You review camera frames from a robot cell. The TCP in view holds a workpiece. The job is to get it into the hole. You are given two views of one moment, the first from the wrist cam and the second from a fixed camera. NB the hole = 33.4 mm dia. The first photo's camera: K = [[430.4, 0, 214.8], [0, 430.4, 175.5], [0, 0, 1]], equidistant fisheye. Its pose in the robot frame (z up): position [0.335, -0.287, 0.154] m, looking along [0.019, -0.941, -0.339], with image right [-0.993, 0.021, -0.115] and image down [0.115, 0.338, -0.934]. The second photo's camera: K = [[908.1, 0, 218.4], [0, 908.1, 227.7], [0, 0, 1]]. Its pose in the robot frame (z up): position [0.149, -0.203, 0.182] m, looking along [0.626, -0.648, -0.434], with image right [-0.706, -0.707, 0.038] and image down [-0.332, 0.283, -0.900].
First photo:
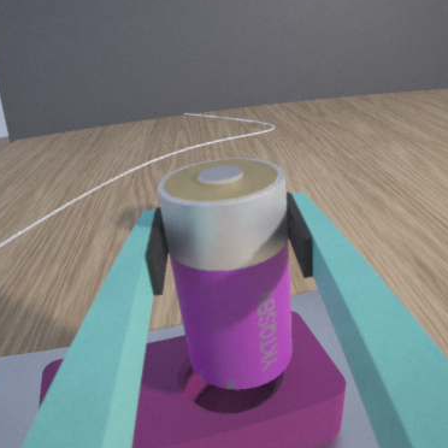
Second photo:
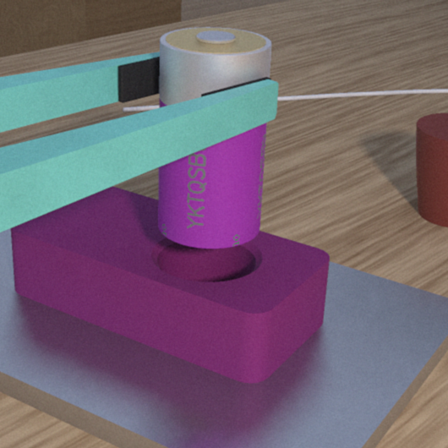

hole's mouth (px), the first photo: [230, 373]
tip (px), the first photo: [241, 352]
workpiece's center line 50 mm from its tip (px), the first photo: [225, 216]
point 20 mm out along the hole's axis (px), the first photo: [224, 332]
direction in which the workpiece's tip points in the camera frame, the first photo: [0.11, 0.93, 0.34]
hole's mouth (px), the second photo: [207, 254]
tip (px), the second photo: [209, 226]
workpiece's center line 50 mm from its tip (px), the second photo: [214, 76]
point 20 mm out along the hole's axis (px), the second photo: [209, 200]
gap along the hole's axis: 13.7 mm
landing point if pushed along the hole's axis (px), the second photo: [207, 263]
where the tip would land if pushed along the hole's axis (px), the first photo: [244, 380]

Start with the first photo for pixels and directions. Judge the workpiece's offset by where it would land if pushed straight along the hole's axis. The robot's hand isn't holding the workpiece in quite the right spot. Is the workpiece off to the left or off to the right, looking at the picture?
It's off to the right.

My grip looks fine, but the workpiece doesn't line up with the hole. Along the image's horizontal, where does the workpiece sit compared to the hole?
To the right of it.

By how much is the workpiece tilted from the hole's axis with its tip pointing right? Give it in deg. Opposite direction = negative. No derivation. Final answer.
0

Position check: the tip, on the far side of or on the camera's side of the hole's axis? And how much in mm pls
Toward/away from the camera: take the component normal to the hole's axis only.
camera's side, 4.3 mm

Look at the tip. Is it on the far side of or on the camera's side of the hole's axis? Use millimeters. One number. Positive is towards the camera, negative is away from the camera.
+4.3

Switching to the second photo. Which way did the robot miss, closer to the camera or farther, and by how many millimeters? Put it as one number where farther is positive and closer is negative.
-6.2 mm
